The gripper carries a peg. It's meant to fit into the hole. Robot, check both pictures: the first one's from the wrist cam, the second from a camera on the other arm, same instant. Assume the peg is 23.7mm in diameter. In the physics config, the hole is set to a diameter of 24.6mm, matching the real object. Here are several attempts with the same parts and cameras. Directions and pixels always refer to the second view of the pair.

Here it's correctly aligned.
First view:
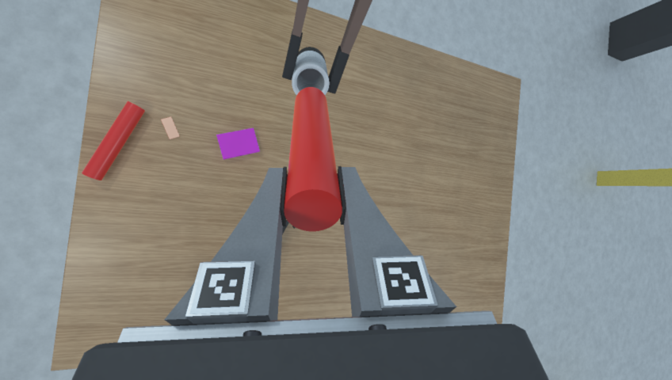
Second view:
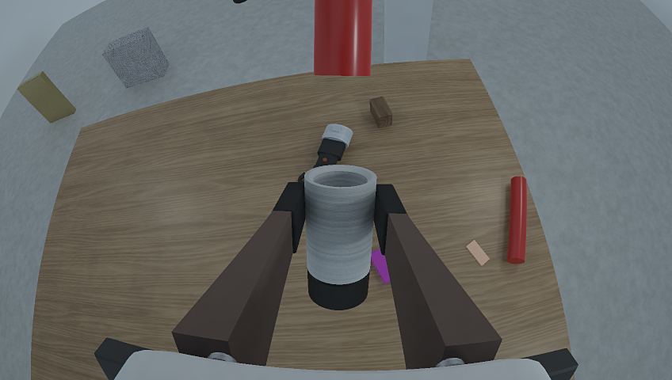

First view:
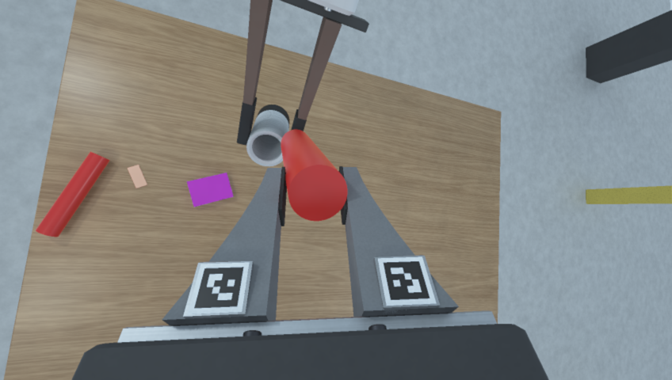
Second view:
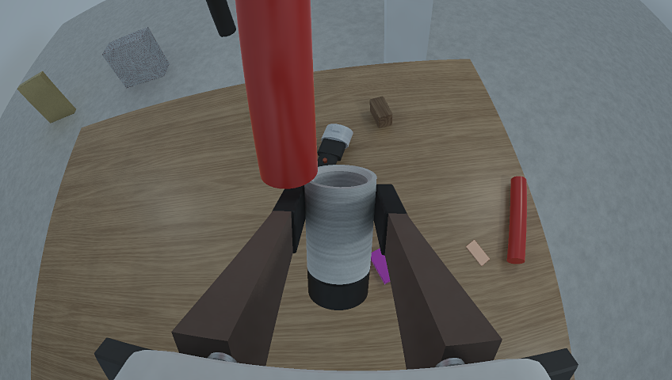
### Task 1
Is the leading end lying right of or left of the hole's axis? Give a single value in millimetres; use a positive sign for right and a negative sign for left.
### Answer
-22.0
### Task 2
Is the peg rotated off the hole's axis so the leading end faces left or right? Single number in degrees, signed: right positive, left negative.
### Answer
2
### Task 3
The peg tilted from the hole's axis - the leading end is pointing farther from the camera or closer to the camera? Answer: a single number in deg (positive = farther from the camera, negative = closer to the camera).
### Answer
17
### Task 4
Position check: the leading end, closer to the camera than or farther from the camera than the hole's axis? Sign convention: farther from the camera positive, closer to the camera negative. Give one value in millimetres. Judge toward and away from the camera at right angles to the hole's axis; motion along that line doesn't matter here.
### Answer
-11.9
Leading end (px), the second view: (288, 170)
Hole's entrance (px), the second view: (340, 175)

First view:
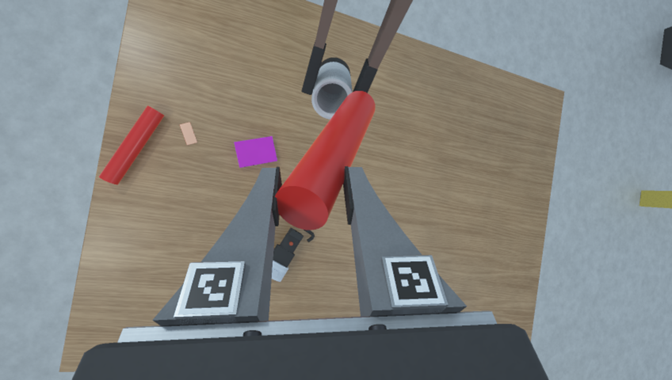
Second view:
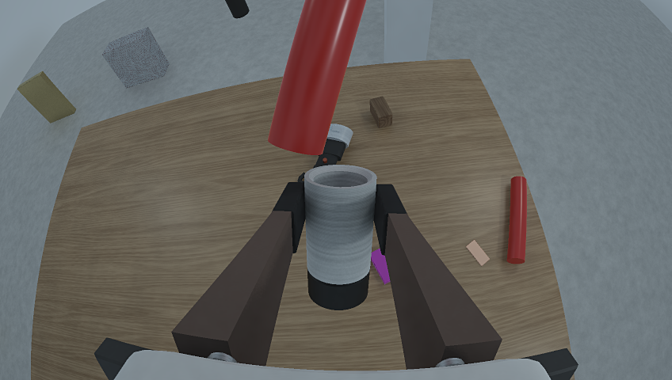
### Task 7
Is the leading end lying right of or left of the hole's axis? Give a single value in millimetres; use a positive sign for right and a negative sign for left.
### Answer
-19.6
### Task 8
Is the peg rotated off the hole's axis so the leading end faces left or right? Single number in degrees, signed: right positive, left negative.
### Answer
-15
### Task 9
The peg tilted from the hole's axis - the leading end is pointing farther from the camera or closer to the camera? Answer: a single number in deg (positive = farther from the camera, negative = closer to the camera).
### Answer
-3
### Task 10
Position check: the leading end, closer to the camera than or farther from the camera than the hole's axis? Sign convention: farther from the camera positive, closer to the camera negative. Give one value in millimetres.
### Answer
-5.6
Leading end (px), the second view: (295, 146)
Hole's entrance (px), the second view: (340, 175)
